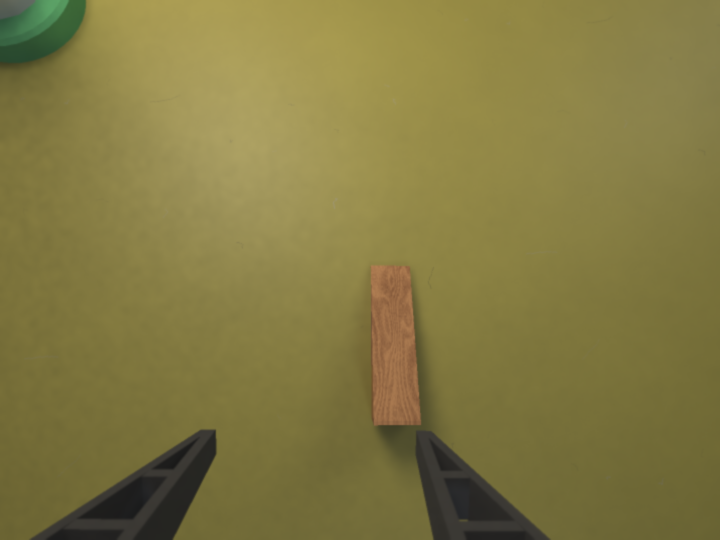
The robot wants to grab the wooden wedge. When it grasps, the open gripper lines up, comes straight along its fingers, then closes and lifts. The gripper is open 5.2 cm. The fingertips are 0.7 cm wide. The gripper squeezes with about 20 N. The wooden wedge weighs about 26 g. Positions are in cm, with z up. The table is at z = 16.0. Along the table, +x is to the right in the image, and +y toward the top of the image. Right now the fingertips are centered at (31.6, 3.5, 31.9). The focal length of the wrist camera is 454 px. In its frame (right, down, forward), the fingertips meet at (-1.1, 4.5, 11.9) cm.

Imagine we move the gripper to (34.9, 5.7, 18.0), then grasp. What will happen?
It's held firmly, and lifts cleanly.

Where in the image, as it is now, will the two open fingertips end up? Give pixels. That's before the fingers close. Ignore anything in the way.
(350, 364) and (441, 365)

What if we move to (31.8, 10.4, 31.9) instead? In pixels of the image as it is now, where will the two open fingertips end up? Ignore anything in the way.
(238, 192) and (415, 194)

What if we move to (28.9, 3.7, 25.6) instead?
(195, 413) and (327, 414)

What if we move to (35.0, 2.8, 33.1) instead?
(345, 484) and (569, 485)

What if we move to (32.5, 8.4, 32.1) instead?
(260, 258) and (445, 259)
